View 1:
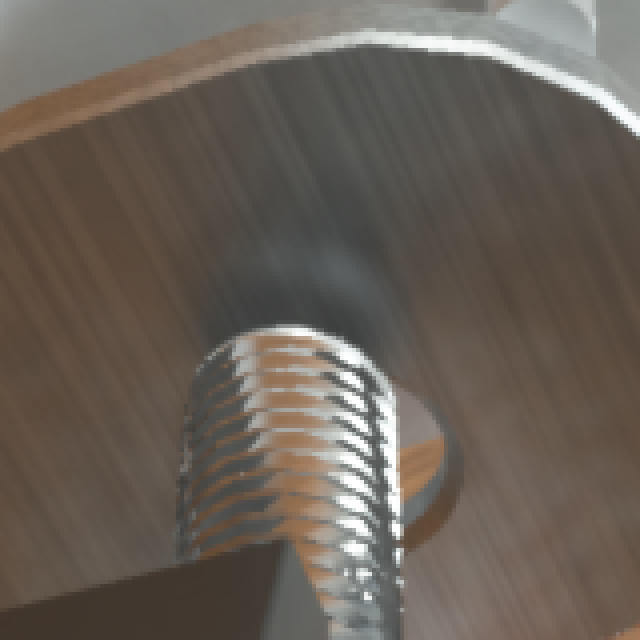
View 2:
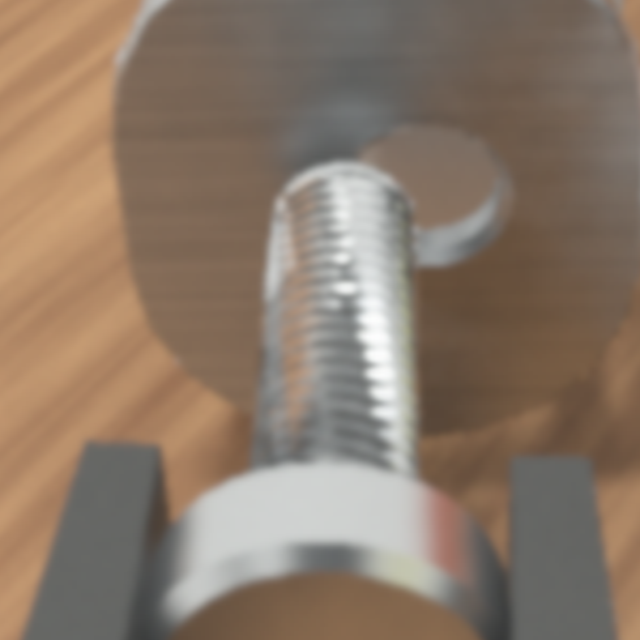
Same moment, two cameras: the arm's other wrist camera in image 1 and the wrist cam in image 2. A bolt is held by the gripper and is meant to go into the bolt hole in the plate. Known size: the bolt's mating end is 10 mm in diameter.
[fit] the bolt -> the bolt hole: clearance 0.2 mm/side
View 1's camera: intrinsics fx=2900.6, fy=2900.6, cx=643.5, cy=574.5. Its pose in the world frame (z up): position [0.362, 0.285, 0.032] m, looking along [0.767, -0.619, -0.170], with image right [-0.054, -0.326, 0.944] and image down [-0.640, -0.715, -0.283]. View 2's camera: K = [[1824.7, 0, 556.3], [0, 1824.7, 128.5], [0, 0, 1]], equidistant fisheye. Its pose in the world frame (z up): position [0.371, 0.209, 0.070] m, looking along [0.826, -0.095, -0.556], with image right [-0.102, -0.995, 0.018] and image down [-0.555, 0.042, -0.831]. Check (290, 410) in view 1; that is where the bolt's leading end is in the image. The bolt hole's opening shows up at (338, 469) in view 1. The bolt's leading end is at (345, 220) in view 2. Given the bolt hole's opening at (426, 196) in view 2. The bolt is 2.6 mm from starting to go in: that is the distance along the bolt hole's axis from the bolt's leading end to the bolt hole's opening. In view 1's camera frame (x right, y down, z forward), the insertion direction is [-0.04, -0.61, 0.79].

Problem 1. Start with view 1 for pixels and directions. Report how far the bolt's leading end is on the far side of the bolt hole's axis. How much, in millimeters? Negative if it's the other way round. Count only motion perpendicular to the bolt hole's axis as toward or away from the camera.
-5
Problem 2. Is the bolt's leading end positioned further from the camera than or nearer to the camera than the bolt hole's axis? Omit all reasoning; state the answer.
nearer
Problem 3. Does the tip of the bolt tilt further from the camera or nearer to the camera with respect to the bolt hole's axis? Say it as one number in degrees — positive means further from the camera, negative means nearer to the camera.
1
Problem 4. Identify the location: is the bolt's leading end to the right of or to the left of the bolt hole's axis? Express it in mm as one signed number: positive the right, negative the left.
-2
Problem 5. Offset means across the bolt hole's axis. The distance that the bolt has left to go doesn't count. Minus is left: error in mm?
-2 mm
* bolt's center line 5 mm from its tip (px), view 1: (288, 472)
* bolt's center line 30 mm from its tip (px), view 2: (332, 524)
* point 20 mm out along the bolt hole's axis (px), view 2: (429, 388)
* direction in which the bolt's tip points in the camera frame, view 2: [-0.07, -0.52, 0.85]
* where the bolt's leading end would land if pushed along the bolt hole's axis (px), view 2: (346, 197)
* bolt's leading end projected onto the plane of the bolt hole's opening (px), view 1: (293, 379)
